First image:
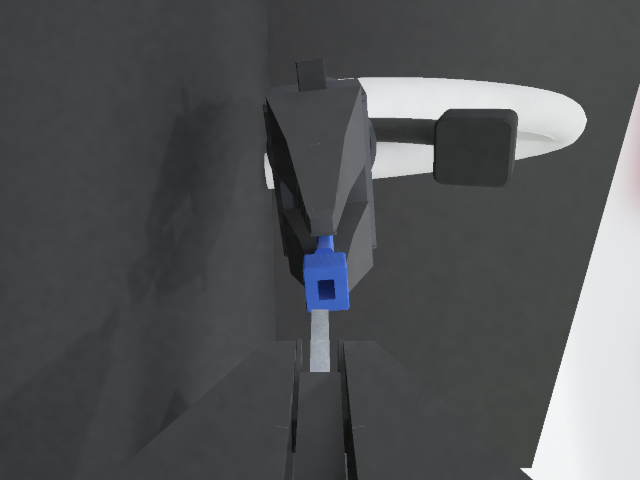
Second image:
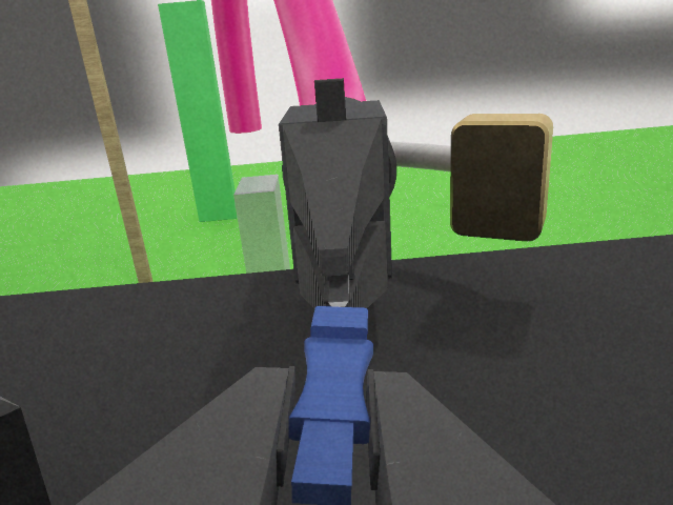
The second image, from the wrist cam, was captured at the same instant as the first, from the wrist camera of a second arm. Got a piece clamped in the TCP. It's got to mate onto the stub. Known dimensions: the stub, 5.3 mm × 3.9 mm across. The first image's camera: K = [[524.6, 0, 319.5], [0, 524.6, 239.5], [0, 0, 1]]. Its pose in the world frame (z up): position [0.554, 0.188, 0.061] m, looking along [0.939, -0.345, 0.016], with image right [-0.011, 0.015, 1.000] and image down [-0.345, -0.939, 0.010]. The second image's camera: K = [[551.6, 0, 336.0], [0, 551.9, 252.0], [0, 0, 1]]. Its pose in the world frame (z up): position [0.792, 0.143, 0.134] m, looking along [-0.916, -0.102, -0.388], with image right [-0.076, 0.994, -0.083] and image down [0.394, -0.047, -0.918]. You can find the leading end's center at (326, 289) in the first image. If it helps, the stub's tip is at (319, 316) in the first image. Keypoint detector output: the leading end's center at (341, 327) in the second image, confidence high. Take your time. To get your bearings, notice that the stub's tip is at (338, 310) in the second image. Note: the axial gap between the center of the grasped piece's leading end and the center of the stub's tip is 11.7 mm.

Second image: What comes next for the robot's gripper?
Tilt the piece's tail end 3 deg right, pivoting on its leading end. Turn it 4 deg counterclockwise, as seen from its tail end. Move the piece 0.6 mm left and 1.7 mm farther from the camera. Then guide it straight on.
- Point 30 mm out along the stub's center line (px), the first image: (319, 261)
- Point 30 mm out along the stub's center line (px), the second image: (337, 377)
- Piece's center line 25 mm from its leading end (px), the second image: (333, 390)
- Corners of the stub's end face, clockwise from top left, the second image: (332, 307), (344, 306), (345, 313), (332, 313)
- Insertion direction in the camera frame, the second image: [0.01, -0.38, 0.92]
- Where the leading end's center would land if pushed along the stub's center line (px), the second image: (341, 304)
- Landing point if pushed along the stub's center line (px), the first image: (326, 313)
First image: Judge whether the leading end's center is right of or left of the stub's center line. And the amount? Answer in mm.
1.7 mm right
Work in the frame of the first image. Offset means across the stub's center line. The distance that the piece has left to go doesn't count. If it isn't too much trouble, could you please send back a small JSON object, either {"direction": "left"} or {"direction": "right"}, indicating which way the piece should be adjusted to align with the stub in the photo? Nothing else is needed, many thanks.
{"direction": "left"}
